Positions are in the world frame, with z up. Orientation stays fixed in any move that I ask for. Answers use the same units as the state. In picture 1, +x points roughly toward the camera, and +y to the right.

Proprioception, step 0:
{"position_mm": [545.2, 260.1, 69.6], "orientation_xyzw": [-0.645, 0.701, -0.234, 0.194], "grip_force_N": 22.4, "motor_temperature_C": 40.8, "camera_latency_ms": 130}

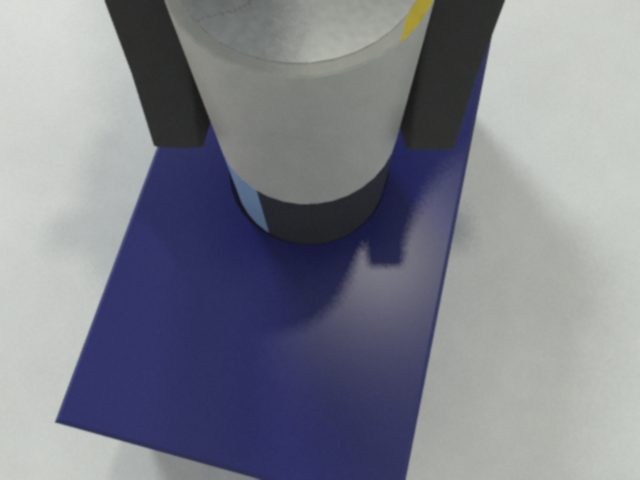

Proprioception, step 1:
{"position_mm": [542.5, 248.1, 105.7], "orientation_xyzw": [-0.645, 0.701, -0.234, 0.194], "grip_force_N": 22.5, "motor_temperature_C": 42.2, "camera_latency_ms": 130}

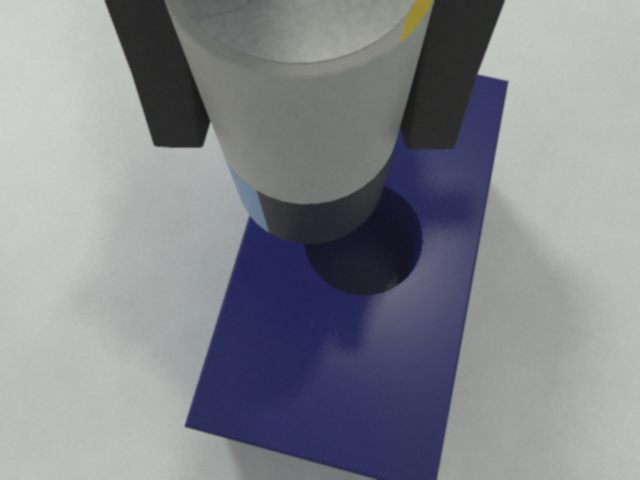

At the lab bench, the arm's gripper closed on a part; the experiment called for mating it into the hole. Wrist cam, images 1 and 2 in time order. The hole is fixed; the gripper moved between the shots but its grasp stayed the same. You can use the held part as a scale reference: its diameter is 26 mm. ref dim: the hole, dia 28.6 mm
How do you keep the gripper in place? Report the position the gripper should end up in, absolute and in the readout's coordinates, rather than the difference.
[542.5, 248.1, 105.7]
